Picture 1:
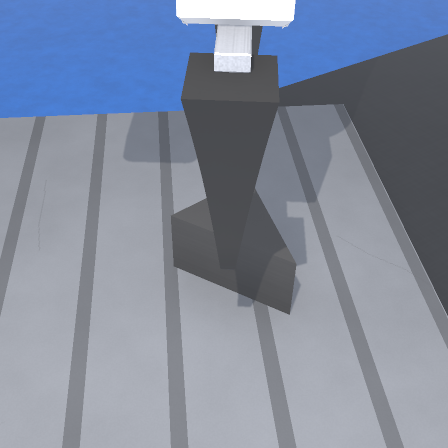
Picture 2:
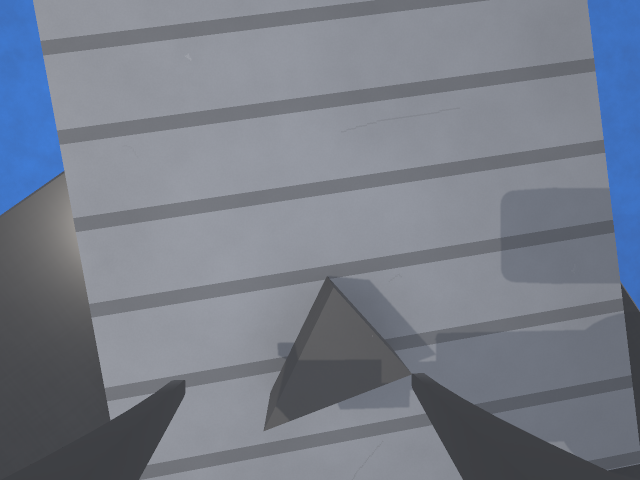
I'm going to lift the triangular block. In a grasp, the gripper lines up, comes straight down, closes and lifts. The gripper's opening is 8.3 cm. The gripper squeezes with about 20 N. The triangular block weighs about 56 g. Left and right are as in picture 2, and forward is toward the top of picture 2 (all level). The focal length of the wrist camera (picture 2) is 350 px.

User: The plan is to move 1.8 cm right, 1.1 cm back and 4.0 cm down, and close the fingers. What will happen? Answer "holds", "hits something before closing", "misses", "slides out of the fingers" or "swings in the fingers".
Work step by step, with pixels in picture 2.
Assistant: Open fingertips: (251, 369) and (421, 365)
Their height above the table: 2.0 cm
Way in: clear.
The fingers overlap it by 1.7 cm from their tips.
Width at the pads: 5.7 cm
Once gripped, the pads press on it about 15° from head-on.
Weight: about 56 g
Center of mass: (332, 349), 1.2 cm horizontally from the middle of where it's gripped
The pads can hold that.
Answer: holds
